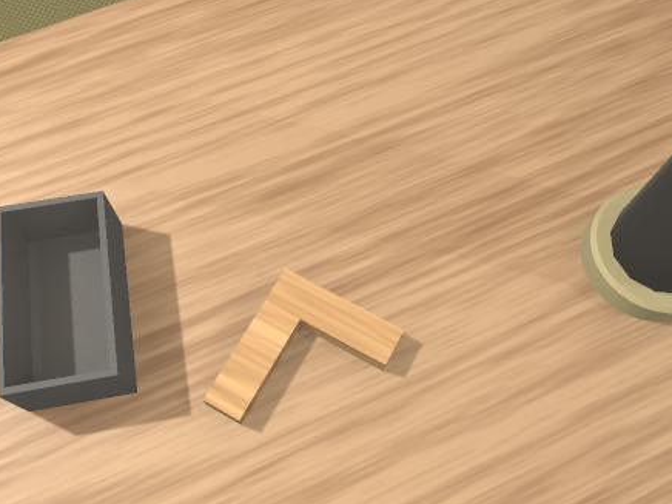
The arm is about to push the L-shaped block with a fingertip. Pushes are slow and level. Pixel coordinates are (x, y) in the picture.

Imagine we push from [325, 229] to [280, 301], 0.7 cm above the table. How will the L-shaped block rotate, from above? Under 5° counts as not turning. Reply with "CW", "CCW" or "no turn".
CCW
